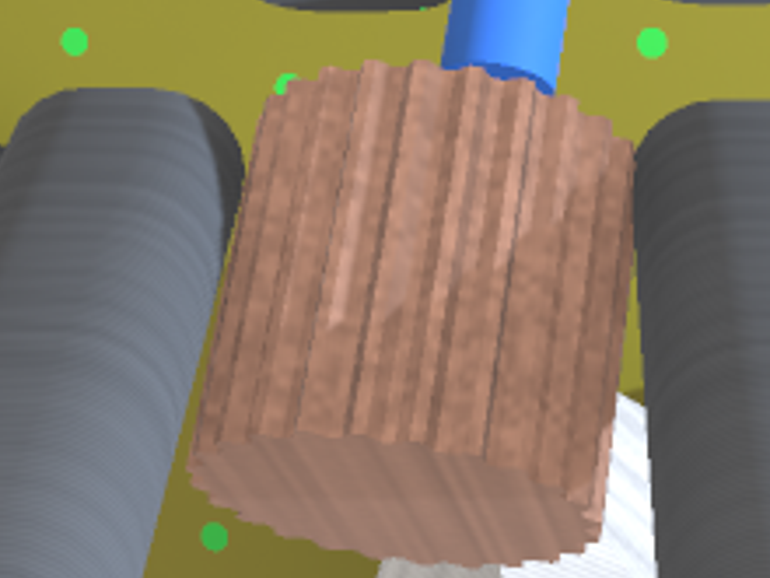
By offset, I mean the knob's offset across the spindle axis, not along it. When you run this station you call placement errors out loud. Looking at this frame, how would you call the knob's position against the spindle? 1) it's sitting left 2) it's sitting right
1

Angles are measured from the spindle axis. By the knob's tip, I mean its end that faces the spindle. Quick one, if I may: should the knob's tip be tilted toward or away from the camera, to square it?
Toward

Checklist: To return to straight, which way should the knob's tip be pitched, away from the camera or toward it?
The tip should be pitched 5° toward the camera.

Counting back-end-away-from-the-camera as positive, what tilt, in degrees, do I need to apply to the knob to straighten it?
5 degrees
